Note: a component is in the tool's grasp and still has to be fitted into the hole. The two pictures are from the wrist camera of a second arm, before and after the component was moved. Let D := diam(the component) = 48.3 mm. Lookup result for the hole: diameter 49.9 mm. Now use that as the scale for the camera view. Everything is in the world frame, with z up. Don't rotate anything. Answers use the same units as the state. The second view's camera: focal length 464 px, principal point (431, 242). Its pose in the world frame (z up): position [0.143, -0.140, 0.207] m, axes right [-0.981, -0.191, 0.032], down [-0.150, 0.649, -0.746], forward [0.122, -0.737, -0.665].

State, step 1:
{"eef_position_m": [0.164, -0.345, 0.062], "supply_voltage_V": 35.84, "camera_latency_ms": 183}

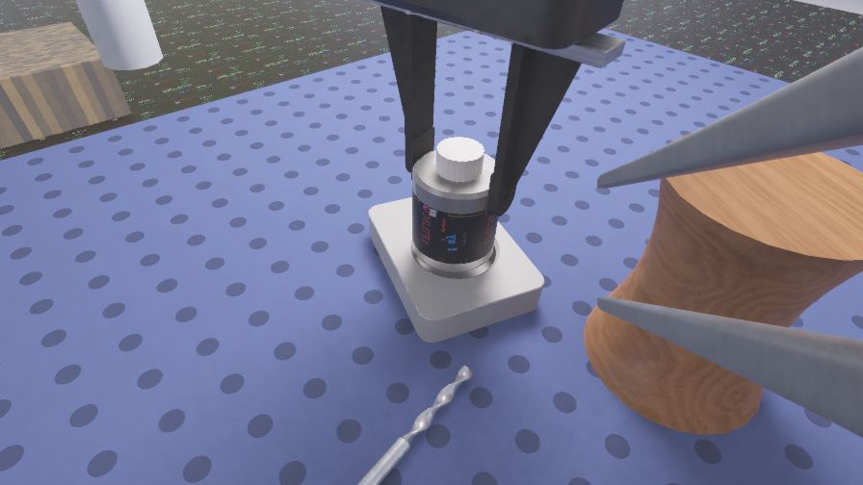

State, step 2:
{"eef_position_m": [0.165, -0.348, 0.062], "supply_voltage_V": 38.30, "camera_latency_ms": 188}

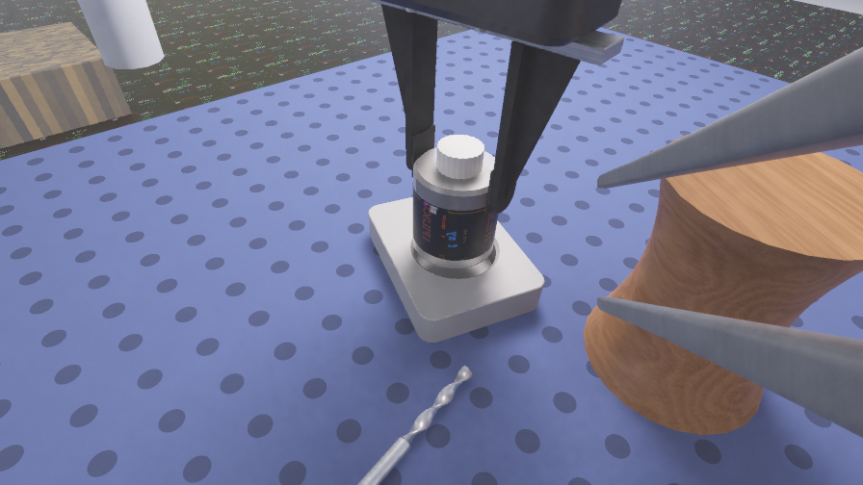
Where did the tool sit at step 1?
[0.164, -0.345, 0.062]
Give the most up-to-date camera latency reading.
188 ms
